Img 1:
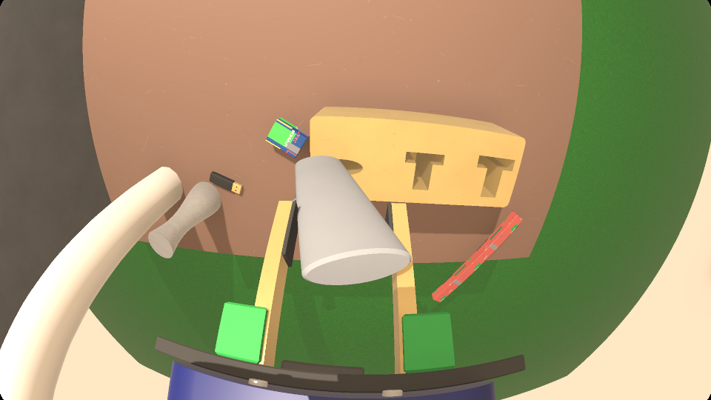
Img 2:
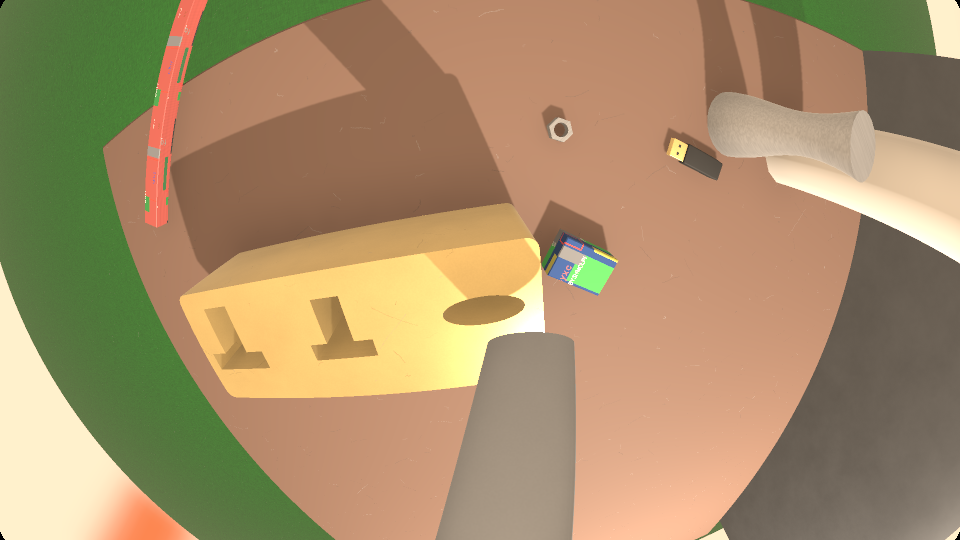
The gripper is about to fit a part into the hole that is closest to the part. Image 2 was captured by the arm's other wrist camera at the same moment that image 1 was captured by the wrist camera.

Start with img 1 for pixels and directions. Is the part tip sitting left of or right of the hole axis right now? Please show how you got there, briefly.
Tip at [318, 164], hole at [341, 167]
Gap along the axis ≈ 17.4 mm
Pushed straight in, it lands at [321, 157]
Its miss has a component of 22.2 px left
Scale that way ≈ 1.16 px/mm
Offset = 22.2 / 1.16 = 19.1 mm
So: left
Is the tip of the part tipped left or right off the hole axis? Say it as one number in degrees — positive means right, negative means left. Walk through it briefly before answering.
Tip at [318, 164]
50 mm back along its center line: [325, 184]
If it were straight, that would be at [305, 191]
The difference has a component of 17.3 px right
At about 1.63 px/mm, that's 17.3 / 1.63 = 10.6 mm
Its rear end leans asin(10.6 / 50) = 12° that way, so its tip points left
So: -12
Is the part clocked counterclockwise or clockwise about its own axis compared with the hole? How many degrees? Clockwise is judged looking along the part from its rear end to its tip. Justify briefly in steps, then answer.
Across its tip, its midline runs from [297, 165] to [338, 162]
Matched to the hole, that would run from [297, 164] to [338, 163]
So it's rolled about 2° counterclockwise
So: counterclockwise, 2°
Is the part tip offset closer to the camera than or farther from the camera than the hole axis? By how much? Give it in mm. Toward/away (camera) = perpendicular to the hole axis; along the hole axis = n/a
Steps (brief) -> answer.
Img 1: tip at [318, 164], hole at [341, 167]
Img 2: tip at [530, 342], hole at [483, 310]
Let g be the gap along the axis, d the offset away from img 1's camera, and s the offset to the right in img 1
s ≈ -19.2 mm
In img 1 it looks 1.2 mm out along the axis: 0.36 g + 0.93 d + 0.11 s = 1.2
In img 2 it looks 15.8 mm out along the axis: 0.51 g - 0.83 d - 0.23 s = 15.8
Solving: g = 17.3 mm, d = -3.1 mm
So: closer, 3.1 mm
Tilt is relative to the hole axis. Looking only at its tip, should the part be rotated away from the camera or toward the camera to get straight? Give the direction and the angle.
Toward the camera, 10°
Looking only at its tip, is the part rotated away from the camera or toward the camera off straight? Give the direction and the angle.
Away from the camera, 10°
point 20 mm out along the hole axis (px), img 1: [339, 176]
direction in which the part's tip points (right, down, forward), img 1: [-0.23, -0.38, 0.90]
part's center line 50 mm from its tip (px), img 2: [517, 447]
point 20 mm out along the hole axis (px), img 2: [487, 336]
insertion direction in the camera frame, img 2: [-0.05, -0.40, 0.92]
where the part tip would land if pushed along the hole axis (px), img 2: [523, 320]
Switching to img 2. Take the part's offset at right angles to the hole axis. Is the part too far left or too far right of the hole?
right
